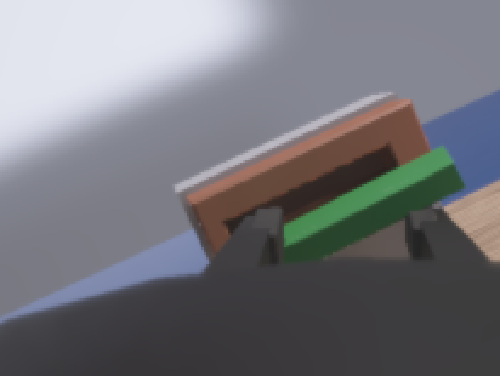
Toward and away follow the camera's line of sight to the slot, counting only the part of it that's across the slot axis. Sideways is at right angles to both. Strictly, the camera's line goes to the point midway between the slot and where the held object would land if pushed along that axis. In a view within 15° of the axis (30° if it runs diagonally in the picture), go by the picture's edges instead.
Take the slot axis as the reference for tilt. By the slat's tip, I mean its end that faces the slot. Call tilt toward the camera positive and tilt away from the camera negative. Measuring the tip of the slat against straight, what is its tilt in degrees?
-17°
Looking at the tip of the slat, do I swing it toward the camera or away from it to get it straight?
Toward
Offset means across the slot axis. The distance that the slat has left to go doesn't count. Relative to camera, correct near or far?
Near
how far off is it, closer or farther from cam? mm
farther, 6.8 mm
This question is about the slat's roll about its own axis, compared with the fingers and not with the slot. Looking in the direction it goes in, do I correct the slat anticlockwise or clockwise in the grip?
clockwise
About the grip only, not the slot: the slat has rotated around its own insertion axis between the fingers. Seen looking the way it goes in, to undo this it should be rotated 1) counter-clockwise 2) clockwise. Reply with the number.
2
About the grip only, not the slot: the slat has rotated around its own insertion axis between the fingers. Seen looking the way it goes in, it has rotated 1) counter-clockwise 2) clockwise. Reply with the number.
1
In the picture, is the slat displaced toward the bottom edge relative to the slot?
No
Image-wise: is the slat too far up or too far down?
Too far up
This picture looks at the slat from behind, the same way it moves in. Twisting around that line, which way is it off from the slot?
Counterclockwise.
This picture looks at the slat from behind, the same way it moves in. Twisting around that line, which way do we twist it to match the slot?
Clockwise.
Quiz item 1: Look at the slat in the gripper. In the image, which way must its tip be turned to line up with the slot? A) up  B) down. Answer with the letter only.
B
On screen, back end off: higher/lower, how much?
Lower, 11°
